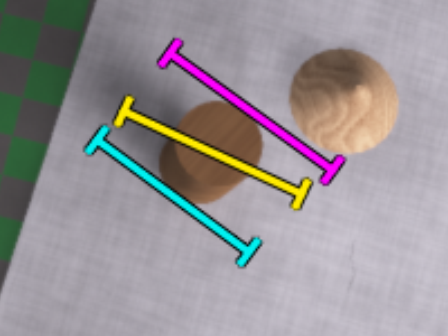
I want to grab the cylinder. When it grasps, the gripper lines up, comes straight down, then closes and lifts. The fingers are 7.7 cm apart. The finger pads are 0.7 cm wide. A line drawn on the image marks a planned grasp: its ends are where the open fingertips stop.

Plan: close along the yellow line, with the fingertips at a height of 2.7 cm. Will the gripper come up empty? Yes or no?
No
